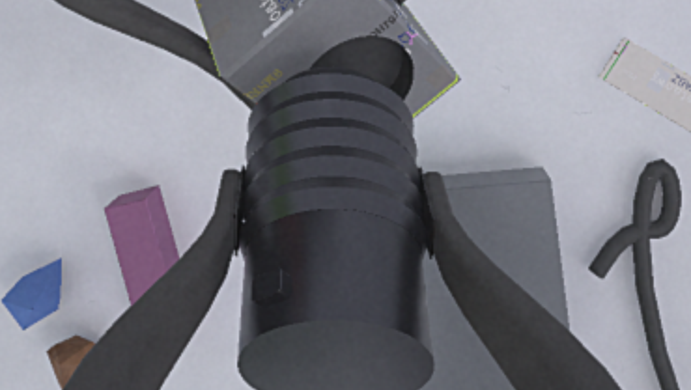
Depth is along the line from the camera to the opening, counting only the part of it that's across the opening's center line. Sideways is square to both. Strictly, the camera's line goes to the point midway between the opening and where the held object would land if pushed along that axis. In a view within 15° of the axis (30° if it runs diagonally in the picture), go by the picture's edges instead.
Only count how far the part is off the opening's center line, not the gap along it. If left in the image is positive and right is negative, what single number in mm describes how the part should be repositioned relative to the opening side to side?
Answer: -8.7 mm

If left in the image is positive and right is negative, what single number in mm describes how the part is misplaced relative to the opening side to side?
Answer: +8.7 mm

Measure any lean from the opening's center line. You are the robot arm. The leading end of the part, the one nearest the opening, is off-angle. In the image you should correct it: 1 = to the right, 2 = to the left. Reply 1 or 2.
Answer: 2

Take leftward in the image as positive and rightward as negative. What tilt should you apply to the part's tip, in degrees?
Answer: 19°
